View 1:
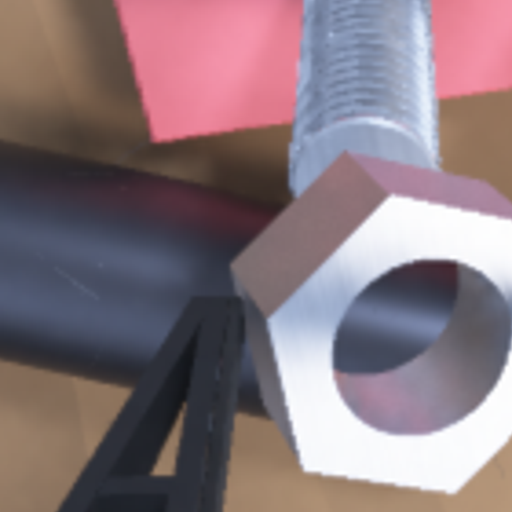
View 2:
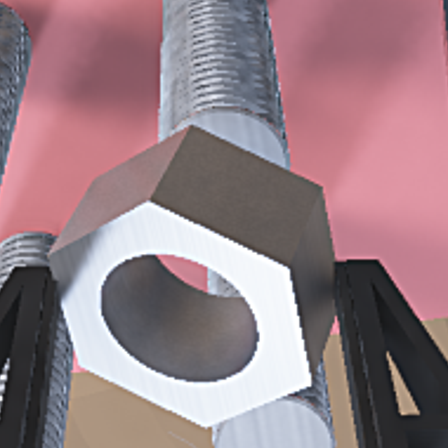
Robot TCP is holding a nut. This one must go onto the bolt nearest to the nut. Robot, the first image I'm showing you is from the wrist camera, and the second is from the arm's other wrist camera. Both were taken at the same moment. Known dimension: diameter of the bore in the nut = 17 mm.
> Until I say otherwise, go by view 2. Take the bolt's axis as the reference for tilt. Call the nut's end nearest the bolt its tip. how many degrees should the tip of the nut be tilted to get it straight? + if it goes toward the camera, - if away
-11°
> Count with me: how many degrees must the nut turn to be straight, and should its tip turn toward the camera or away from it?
11 degrees, away from the camera.
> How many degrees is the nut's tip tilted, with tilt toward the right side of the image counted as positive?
19°
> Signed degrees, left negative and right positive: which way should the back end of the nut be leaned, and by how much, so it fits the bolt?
+19°
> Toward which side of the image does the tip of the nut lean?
Right
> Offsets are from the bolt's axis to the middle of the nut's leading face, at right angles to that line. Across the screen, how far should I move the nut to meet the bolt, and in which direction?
1 mm to the right
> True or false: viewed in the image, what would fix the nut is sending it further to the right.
True
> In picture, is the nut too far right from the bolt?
No
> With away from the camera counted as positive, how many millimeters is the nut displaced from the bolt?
-1 mm
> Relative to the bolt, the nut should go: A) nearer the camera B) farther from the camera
B
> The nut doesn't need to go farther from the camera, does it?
Yes, it does.
